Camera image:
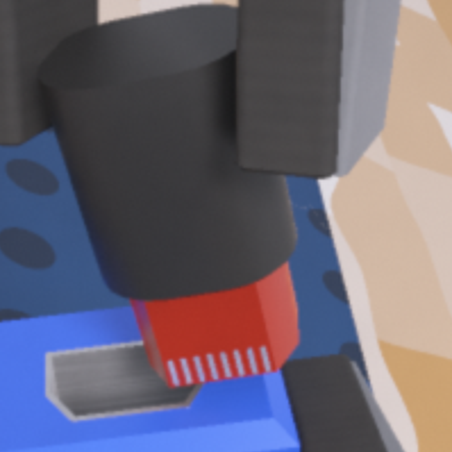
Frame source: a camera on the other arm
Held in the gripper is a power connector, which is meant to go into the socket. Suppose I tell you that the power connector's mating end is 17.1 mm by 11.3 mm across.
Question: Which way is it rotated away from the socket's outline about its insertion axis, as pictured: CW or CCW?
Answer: CW
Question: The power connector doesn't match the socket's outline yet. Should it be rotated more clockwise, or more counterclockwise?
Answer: It should be rotated more counterclockwise.
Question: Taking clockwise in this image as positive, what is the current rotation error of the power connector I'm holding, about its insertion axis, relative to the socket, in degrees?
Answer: +8°
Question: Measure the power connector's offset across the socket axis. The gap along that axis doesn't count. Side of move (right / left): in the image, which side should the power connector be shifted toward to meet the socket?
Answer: Left
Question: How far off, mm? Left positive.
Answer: -11.4 mm
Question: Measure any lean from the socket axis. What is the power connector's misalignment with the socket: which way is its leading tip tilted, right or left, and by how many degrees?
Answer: Right, 8 degrees
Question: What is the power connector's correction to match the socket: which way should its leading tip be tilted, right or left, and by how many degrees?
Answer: Left, 8 degrees
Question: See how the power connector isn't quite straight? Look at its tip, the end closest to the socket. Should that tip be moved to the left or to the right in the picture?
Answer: Left
